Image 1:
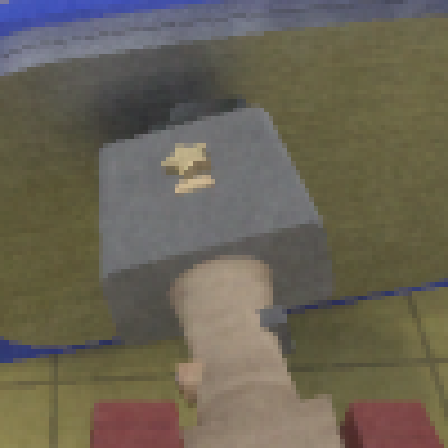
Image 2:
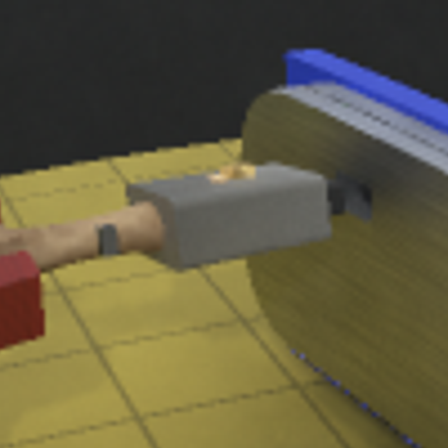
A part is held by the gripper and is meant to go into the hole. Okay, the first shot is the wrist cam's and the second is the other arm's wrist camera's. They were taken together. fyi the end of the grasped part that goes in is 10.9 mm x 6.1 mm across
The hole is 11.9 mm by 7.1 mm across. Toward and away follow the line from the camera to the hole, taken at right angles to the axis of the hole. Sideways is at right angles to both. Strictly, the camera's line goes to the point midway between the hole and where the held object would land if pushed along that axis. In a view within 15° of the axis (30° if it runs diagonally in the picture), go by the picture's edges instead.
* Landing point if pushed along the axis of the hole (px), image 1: (179, 129)
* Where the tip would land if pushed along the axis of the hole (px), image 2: (339, 193)
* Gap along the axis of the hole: 1.6 mm
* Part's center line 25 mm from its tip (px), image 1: (209, 239)
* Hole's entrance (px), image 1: (209, 119)
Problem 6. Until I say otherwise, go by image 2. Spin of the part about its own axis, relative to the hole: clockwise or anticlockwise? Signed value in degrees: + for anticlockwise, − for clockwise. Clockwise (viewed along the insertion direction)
+12.1
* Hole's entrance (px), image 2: (353, 196)
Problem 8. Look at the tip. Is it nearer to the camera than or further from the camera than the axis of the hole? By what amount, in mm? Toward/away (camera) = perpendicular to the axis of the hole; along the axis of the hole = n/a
4.5 mm further
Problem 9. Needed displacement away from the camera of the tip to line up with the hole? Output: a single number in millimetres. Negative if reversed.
-4.5
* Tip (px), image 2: (332, 194)
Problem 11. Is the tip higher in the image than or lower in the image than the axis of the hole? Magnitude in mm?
1.0 mm higher
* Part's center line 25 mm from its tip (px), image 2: (201, 217)
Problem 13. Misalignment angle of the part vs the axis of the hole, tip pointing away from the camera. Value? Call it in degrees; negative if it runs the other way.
-6.3
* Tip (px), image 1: (182, 134)
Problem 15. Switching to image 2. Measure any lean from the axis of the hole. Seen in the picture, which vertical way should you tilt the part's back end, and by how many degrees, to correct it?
Down, 2.5°
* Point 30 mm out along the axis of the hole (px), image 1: (273, 241)
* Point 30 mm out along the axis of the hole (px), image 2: (203, 229)
